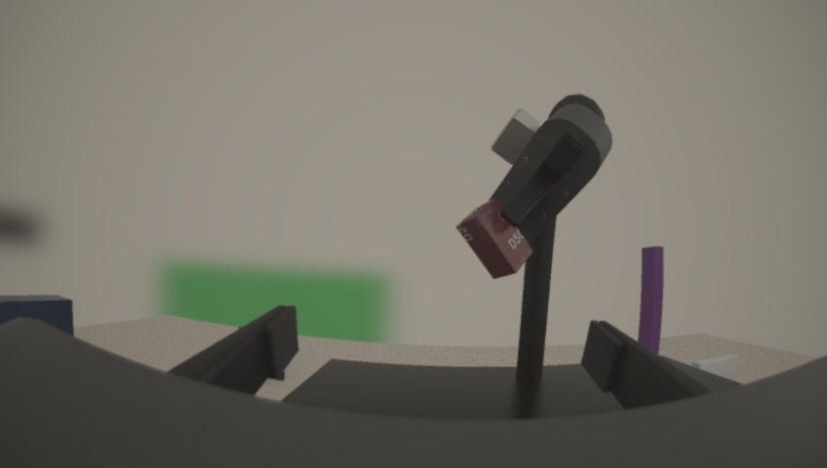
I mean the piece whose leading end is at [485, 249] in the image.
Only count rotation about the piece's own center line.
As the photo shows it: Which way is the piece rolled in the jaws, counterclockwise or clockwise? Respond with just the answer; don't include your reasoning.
clockwise
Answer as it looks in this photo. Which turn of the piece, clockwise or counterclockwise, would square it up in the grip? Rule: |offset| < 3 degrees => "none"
counterclockwise
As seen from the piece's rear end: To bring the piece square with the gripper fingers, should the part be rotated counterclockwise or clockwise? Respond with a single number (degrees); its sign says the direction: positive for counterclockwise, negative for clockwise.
-18.7
